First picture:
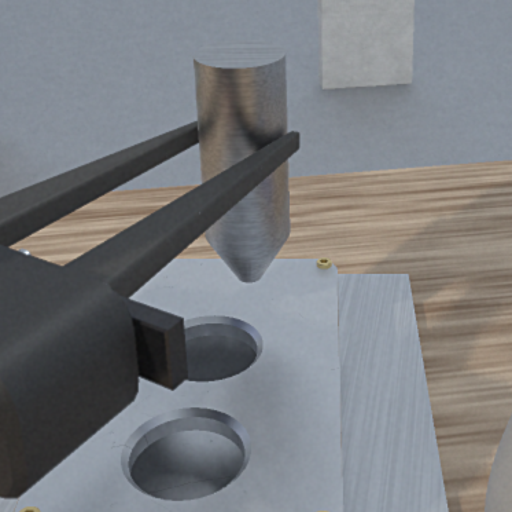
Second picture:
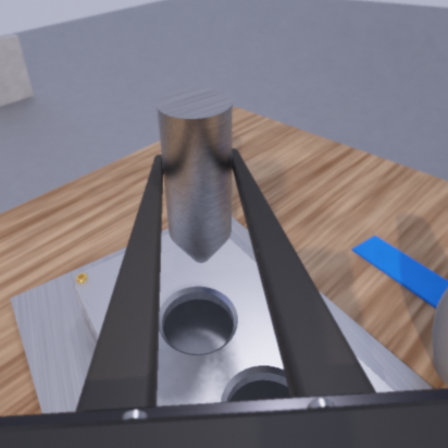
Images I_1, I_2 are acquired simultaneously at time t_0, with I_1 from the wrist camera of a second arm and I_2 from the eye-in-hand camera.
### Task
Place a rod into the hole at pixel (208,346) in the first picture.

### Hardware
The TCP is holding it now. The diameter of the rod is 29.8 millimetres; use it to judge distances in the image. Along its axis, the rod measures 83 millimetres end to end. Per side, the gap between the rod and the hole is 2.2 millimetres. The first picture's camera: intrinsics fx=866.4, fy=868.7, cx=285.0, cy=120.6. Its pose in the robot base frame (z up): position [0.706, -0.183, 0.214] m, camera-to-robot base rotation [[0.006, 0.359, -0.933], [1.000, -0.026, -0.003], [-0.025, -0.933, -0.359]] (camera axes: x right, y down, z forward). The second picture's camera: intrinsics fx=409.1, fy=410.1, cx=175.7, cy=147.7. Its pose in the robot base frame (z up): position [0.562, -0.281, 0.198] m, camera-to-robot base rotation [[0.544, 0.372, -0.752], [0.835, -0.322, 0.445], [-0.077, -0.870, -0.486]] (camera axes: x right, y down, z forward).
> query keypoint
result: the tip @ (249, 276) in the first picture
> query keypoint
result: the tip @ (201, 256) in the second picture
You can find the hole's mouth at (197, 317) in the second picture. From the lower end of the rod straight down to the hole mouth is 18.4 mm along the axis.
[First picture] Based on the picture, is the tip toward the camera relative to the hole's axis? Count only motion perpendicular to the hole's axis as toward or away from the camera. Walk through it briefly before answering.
The first picture: tip at (249, 276), hole at (208, 346)
The second picture: tip at (201, 256), hole at (197, 317)
Let g be the gap along the axis, d the offset away from the first picture's camera, and s the offset to the right in the first picture
s ≈ 15.9 mm
In the first picture it looks 23.0 mm out along the axis: 0.82 g + 0.58 d - 0.02 s = 23.0
In the second picture it looks 4.2 mm across the axis (right is positive): -0.6 d + 0.8 s = 4.2
Solving: g = 18.4 mm, d = 14.2 mm
So: No
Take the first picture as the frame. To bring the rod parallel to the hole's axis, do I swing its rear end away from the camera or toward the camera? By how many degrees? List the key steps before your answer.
If it were straight, the rod would be seen about 59° from end-on
It's seen about 58° from end-on
Its rear end leans 59 - 58 = 1° toward the camera, so its tip points away from the camera
So: Away, 1°
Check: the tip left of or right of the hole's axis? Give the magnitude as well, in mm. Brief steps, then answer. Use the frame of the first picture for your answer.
Tip at (249, 276), hole at (208, 346)
Gap along the axis ≈ 18.4 mm
Pushed straight in, it lands at (251, 319)
Its miss has a component of 44.8 px right
Scale that way ≈ 2.81 px/mm
Offset = 44.8 / 2.81 = 15.9 mm
So: Right, 15.9 mm
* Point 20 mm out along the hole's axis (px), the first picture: (205, 297)
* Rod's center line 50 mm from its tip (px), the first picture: (243, 148)
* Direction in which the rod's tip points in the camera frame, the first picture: [0.02, 0.92, 0.38]
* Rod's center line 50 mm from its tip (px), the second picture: (197, 172)
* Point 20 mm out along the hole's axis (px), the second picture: (195, 288)
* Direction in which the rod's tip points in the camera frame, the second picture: [0.06, 0.86, 0.50]
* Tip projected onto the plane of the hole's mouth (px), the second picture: (202, 282)
